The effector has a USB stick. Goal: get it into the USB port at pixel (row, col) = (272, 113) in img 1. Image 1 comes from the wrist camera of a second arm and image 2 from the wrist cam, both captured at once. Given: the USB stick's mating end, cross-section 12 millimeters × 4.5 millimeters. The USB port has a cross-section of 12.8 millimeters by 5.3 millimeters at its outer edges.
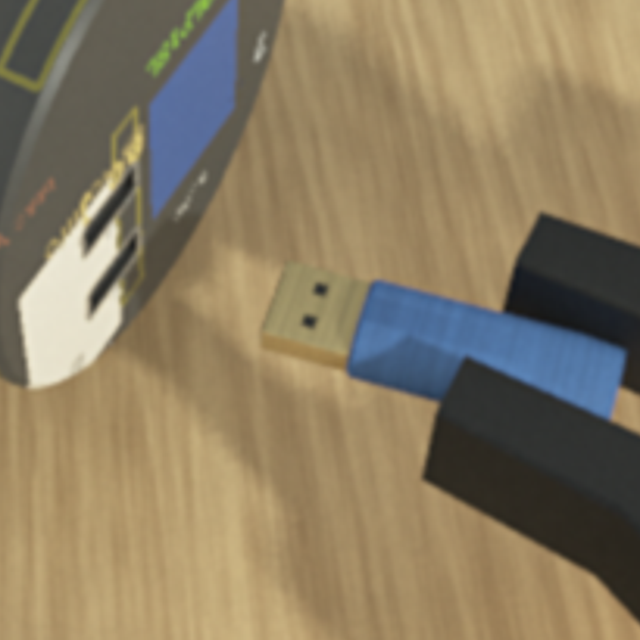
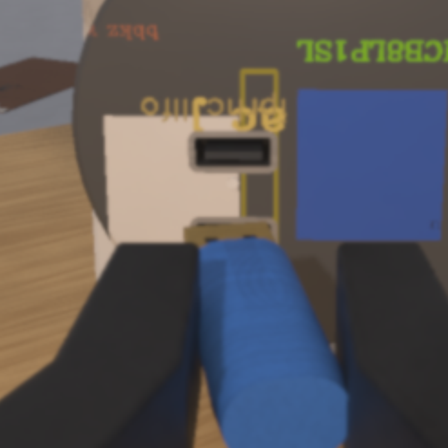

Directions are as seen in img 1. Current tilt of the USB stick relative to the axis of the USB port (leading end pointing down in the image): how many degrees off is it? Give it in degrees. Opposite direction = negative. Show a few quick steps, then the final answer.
Leading end at (273, 303)
30 mm back along its center line: (492, 363)
If it were straight, that would be at (478, 399)
The difference has a component of 39.3 px up in the image
At about 7.71 px/mm, that's 39.3 / 7.71 = 5.1 mm
Its back end leans asin(5.1 / 30) = 10° that way, so its leading end points down in the image
Final answer: +10
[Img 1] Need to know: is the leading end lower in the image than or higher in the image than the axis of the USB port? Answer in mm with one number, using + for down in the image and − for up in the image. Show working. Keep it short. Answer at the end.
Leading end at (273, 303), USB port at (113, 272)
Gap along the axis ≈ 25.1 mm
Pushed straight in, it lands at (112, 227)
Its miss has a component of 39.8 px up in the image
Scale that way ≈ 7.2 px/mm
Offset = 39.8 / 7.2 = 5.5 mm
Final answer: -5.5
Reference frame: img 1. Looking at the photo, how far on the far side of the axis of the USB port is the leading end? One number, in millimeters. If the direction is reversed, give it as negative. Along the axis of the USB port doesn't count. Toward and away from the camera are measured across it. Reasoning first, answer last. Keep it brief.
Img 1: leading end at (273, 303), USB port at (113, 272)
Img 2: leading end at (225, 237), USB port at (233, 237)
Let g be the gap along the axis, d the offset away from img 1's camera, and s the offset downward in img 1
s ≈ -5.5 mm
In img 1 it looks 20.9 mm out along the axis: 0.95 g + 0.31 d = 20.9
In img 2 it looks -1.2 mm across the axis (right is positive): 0.6 d - 0.8 s = -1.2
Solving: g = 25.0 mm, d = -9.3 mm
Final answer: -9.3
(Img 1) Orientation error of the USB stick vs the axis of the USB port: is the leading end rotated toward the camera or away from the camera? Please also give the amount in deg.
toward, 5°
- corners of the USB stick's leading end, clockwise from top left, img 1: (286, 258), (285, 277), (259, 348), (260, 330)
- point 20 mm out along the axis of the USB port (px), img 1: (237, 331)
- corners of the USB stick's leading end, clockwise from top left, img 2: (183, 226), (266, 220), (266, 249), (183, 255)
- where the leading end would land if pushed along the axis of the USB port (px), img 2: (234, 177)
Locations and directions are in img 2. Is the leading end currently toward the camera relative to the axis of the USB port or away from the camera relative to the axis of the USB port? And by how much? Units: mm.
toward, 10.7 mm
